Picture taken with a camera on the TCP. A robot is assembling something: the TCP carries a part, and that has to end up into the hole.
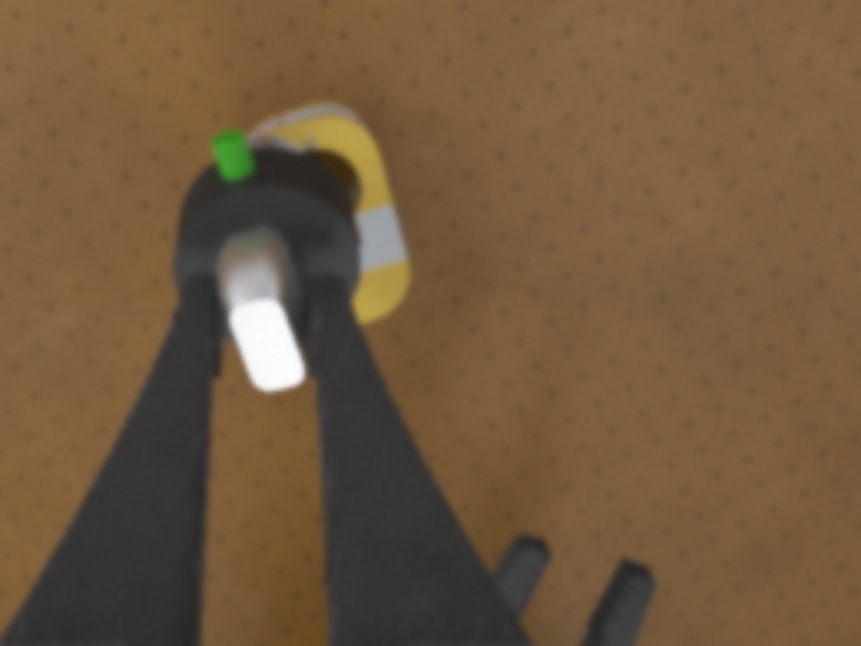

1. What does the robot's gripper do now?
Swing the part's tail end 15° toward the top of the picture, pivoting on its tip. Move the part 12.5 mm right and 5.2 mm toward the bottom of the picture. Then slide it straight in.
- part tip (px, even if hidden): [266, 173]
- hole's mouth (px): [318, 192]
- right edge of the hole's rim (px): [362, 192]
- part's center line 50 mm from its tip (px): [267, 285]
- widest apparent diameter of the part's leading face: 82 px
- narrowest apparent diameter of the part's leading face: 74 px
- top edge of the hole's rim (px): [318, 148]
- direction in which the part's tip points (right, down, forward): [0.00, -0.56, 0.83]
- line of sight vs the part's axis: 26°
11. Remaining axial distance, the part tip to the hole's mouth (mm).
Hard to tell when looking along the axis: roughly 0 to 21 mm. A look from the side would settle it.
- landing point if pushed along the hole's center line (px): [266, 171]
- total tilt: 15°
